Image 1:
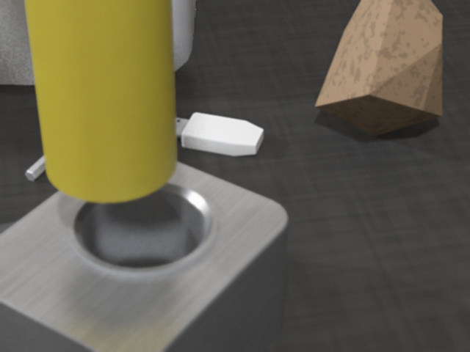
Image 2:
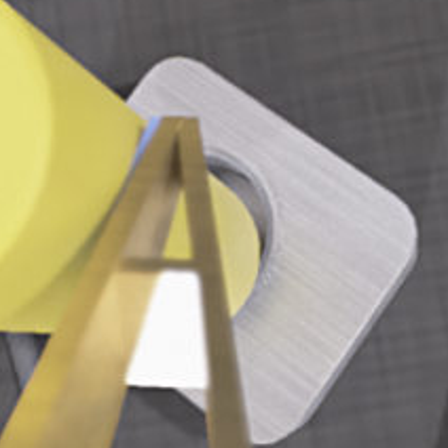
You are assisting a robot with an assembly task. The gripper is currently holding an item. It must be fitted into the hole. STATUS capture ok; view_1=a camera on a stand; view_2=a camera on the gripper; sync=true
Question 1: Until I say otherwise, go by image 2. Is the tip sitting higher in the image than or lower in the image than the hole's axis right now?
Lower
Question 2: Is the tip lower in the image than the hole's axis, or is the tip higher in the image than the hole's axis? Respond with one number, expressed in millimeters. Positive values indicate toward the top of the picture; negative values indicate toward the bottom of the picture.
-5.7
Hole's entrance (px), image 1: (143, 222)
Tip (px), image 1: (111, 162)
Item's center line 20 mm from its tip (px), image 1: (105, 79)
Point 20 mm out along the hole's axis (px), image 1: (139, 146)
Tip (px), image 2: (178, 253)
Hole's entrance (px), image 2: (190, 227)
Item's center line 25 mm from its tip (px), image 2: (147, 241)
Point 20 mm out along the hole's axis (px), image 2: (169, 216)
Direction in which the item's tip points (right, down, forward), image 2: [0.19, 0.26, 0.95]
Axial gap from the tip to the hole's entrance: 16.7 mm
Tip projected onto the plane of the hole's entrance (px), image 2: (195, 259)
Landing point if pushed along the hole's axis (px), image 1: (116, 225)
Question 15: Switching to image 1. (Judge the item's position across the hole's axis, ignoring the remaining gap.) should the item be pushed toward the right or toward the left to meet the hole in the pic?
toward the right
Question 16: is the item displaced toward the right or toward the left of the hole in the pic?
toward the left
